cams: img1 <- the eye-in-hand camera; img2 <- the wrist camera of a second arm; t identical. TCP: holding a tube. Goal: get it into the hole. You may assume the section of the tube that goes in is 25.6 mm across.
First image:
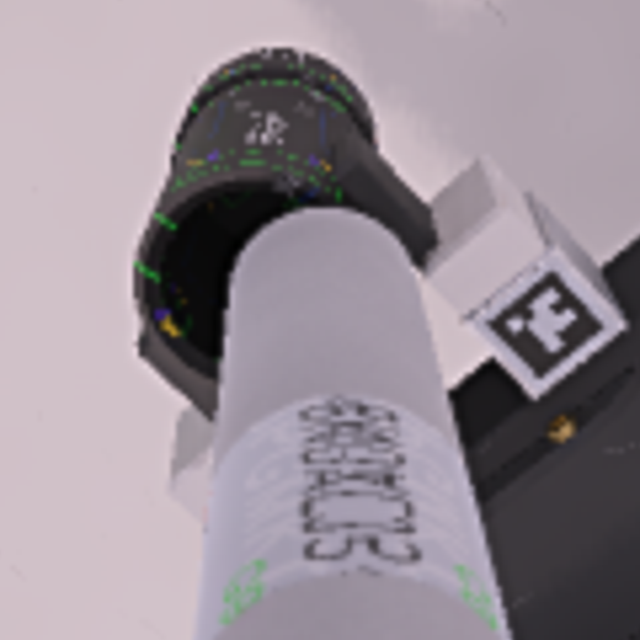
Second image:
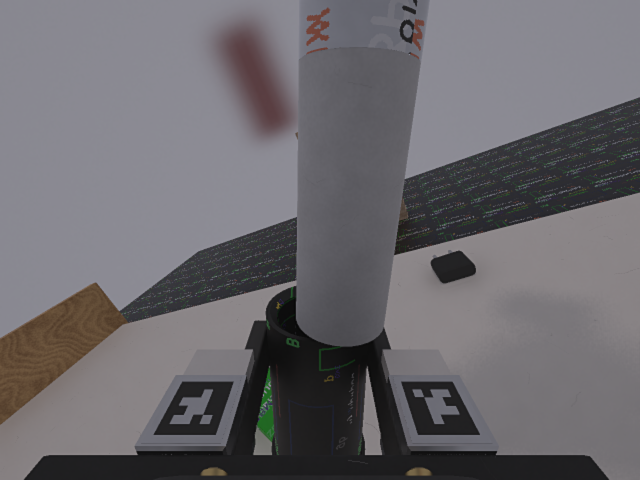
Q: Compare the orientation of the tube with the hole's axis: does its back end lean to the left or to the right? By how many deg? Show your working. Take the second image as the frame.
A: Tip at (339, 318)
50 mm back along its center line: (352, 137)
If it were straight, that would be at (344, 137)
The difference has a component of 8.3 px to the right
At about 4.29 px/mm, that's 8.3 / 4.29 = 1.9 mm
Its back end leans asin(1.9 / 50) = 2° that way, so its tip points to the left
So: right, 2°
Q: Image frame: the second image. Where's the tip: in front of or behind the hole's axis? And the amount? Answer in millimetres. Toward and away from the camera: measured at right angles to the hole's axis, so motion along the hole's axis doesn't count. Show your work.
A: The second image: tip at (339, 318), hole at (318, 307)
The first image: tip at (324, 295), hole at (254, 286)
Let g be the gap along the axis, d the offset away from the second image's camera, and s the offset to the right in the second image
s ≈ 6.6 mm
In the second image it looks -3.3 mm out along the axis: 0.84 g + 0.54 d - 0.02 s = -3.3
In the first image it looks -0.5 mm out along the axis: 0.34 g - 0.59 d - 0.73 s = -0.5
Solving: g = 0.7 mm, d = -6.9 mm
So: in front, 6.9 mm
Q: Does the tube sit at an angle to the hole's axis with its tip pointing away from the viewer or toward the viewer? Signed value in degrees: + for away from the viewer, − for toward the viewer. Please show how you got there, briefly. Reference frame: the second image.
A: If it were straight, the tube would be seen about 55° from end-on
It's seen about 54° from end-on
Its back end leans 55 - 54 = 1° toward the viewer, so its tip points away from the viewer
So: 1
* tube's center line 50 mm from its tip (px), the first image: (336, 454)
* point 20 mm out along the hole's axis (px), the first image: (244, 341)
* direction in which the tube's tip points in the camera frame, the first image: [-0.06, -0.38, 0.92]
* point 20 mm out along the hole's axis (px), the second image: (317, 248)
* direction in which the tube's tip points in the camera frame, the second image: [-0.04, 0.94, 0.34]
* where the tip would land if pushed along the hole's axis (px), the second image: (339, 320)
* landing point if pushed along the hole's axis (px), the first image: (324, 294)
